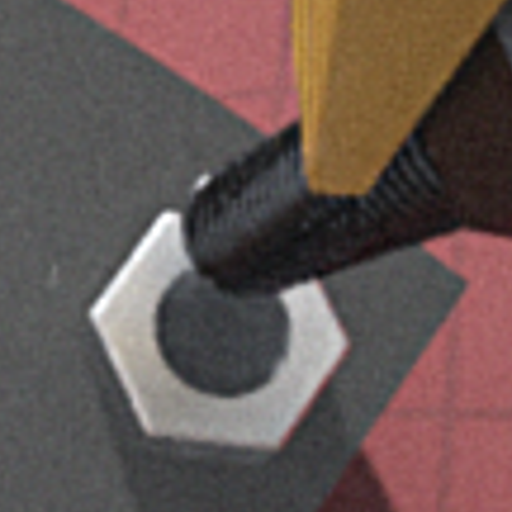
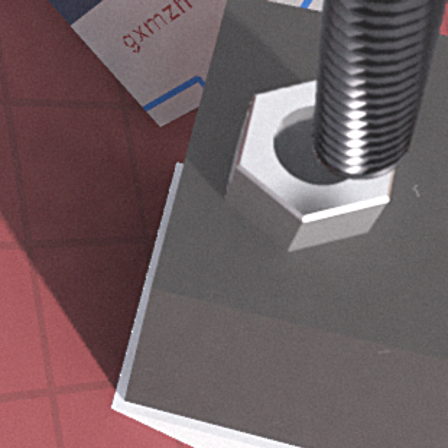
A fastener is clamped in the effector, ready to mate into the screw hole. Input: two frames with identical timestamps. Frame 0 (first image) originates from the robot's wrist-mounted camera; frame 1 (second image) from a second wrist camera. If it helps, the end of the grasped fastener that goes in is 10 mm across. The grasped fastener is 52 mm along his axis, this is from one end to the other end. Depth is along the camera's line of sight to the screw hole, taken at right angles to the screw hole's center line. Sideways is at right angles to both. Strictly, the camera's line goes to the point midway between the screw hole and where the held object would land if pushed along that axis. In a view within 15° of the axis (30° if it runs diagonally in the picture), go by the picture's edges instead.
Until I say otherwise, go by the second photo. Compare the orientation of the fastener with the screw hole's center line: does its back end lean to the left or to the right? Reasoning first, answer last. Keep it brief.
Tip at (360, 141)
20 mm back along its center line: (381, 14)
If it were straight, that would be at (429, 17)
The difference has a component of 44.0 px to the left
At about 11.95 px/mm, that's 44.0 / 11.95 = 3.7 mm
Its back end leans asin(3.7 / 20) = 11° that way, so its tip points to the right
So: Left

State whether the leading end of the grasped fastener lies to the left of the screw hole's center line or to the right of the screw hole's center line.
Right

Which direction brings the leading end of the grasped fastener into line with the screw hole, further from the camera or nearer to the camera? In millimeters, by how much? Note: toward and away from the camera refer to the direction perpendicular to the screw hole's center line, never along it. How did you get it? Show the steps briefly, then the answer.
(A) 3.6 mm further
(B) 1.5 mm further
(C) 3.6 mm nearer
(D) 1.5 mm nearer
The second photo: tip at (360, 141), screw hole at (320, 144)
The first photo: tip at (244, 233), screw hole at (223, 329)
Let g be the gap along the axis, d the offset away from the second photo's camera, and s the offset to the right in the second photo
s ≈ 3.7 mm
In the second photo it looks 1.8 mm out along the axis: 0.56 g + 0.83 d - 0.02 s = 1.8
In the first photo it looks 6.4 mm out along the axis: 0.28 g - 0.94 d + 0.17 s = 6.4
Solving: g = 8.6 mm, d = -3.6 mm
So: A

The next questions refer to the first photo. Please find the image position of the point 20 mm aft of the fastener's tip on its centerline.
(362, 176)

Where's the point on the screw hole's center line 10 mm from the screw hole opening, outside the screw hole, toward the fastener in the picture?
(248, 297)

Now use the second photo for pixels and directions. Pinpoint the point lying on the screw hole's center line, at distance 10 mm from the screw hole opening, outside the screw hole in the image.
(344, 94)

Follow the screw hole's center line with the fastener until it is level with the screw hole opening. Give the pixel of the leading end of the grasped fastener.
(338, 182)

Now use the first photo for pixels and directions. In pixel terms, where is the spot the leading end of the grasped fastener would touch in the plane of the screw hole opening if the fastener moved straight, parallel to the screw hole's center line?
(223, 264)
